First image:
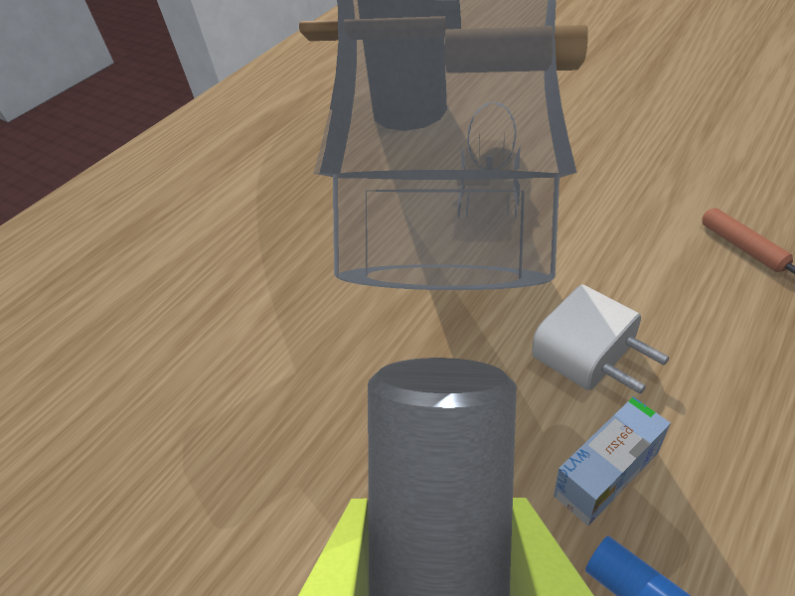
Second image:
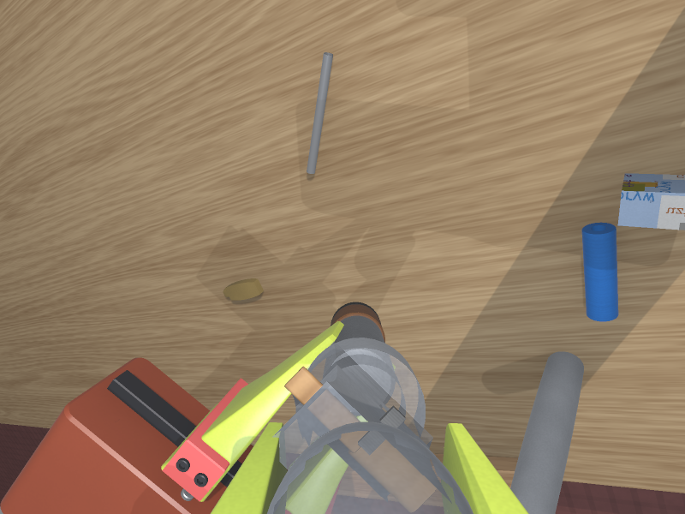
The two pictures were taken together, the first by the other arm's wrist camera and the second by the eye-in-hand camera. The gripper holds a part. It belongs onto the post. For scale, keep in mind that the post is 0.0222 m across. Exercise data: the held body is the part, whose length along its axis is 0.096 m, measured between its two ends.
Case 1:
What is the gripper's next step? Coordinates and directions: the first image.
It's lined up and straight, so push it straight on.
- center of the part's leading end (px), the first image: x=443, y=275
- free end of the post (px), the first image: x=441, y=373
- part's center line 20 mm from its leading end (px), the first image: x=445, y=134
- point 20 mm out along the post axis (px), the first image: x=443, y=239
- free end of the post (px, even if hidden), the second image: x=359, y=380
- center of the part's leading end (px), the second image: x=360, y=395
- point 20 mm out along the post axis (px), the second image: x=360, y=400
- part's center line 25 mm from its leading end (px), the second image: x=362, y=427
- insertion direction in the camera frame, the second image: [0.02, -0.03, 1.00]
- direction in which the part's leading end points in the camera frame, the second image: [0.02, -0.03, 1.00]
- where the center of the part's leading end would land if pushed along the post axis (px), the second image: x=359, y=380
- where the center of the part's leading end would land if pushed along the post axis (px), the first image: x=441, y=373
